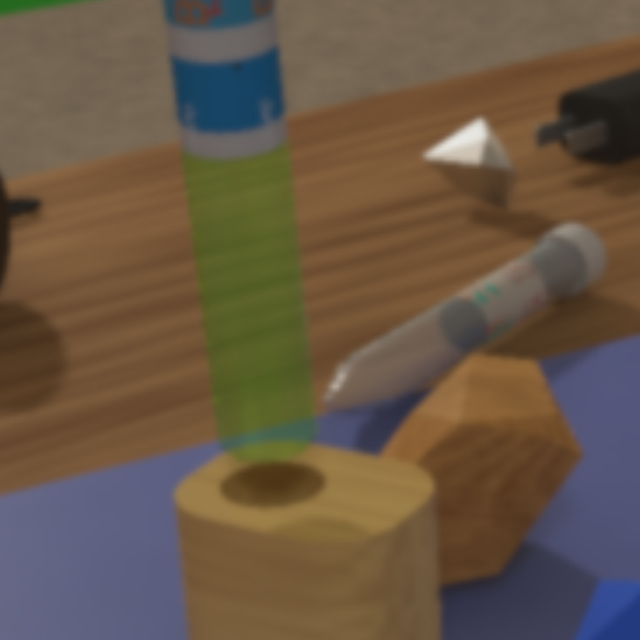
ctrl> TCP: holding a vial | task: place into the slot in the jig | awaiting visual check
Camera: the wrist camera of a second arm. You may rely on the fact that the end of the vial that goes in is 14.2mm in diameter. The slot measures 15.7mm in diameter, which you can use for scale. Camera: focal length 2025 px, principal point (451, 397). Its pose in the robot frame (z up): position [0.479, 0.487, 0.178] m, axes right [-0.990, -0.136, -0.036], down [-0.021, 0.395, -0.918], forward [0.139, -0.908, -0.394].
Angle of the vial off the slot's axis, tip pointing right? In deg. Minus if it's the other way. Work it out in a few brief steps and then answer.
Tip at (268, 440)
50 mm back along its center line: (231, 117)
If it were straight, that would be at (242, 105)
The difference has a component of 11.0 px left
At about 7.46 px/mm, that's 11.0 / 7.46 = 1.5 mm
Its upper end leans asin(1.5 / 50) = 2° that way, so its tip points right
Final answer: 2

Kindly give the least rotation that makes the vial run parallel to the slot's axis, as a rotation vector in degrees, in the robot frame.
[6, 0, 0]

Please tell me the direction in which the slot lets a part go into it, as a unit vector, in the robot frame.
[0.00, 0.00, -1.00]

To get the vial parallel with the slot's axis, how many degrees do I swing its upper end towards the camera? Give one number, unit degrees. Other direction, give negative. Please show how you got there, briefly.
Tip at (268, 440)
50 mm back along its center line: (231, 117)
If it were straight, that would be at (242, 105)
The difference has a component of 9.5 px closer to the camera
At about 1.93 px/mm, that's 9.5 / 1.93 = 4.9 mm
Its upper end leans asin(4.9 / 50) = 6° that way, so its tip points farther from the camera
Final answer: -6

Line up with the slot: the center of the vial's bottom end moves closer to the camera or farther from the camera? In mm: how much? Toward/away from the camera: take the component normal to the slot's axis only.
1.3 mm farther

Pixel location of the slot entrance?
(273, 484)

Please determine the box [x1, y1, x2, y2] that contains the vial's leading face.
[224, 418, 312, 463]

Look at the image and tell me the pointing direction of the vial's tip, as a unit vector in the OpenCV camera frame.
[0.05, 0.87, 0.49]

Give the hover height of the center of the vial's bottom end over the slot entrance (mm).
7.7

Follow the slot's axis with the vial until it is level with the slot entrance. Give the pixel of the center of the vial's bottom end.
(272, 488)

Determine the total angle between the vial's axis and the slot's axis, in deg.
6
